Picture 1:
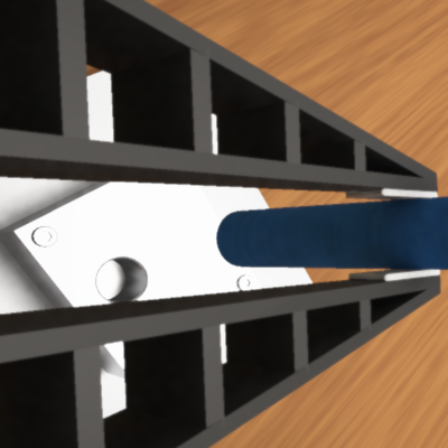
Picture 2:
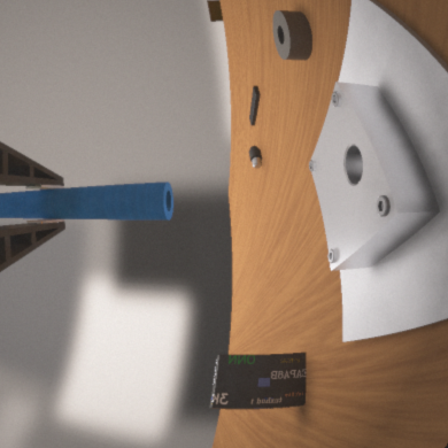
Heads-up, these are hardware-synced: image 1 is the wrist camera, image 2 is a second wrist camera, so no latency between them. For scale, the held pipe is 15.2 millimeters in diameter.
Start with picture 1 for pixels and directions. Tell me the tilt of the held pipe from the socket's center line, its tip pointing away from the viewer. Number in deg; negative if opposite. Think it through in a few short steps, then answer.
If it were straight, the held pipe would be seen about 28° from end-on
It's seen about 36° from end-on
Its back end leans 36 - 28 = 8° away from the viewer, so its tip points toward the viewer
=> -8
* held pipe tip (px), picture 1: (241, 238)
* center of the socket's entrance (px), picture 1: (122, 280)
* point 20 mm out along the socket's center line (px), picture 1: (146, 281)
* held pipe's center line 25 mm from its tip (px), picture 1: (305, 237)
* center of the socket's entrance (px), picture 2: (352, 164)
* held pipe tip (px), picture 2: (168, 200)
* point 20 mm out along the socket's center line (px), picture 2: (313, 164)
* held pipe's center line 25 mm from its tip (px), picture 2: (113, 202)
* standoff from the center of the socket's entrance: 80.9 mm
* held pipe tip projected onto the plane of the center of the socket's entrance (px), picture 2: (353, 197)
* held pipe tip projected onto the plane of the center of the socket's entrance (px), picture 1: (124, 243)
